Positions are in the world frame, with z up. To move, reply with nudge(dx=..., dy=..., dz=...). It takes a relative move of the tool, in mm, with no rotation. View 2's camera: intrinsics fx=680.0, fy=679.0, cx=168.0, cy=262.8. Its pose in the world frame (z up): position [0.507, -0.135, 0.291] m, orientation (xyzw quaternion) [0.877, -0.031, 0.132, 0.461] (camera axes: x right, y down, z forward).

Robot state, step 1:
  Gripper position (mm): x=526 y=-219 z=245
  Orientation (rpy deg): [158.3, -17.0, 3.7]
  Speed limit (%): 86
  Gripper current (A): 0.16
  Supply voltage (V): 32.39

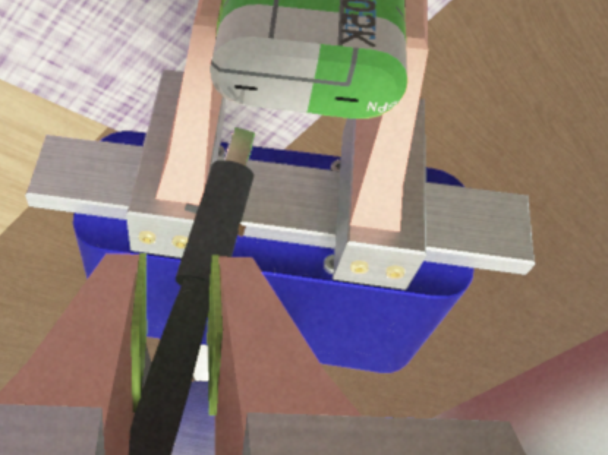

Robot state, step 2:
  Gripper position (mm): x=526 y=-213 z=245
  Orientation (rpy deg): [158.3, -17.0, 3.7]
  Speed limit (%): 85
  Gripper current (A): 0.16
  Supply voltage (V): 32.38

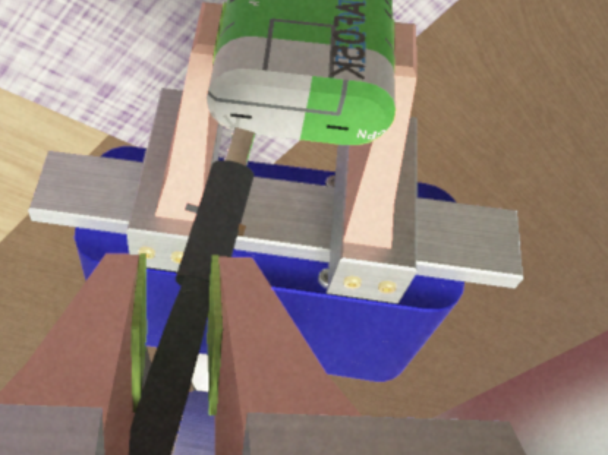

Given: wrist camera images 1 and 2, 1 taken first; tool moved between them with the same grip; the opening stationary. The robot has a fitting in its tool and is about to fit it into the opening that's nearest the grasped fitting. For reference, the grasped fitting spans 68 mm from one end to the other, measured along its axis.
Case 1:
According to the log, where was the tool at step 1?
x=526 y=-219 z=245

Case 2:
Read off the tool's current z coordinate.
245 mm
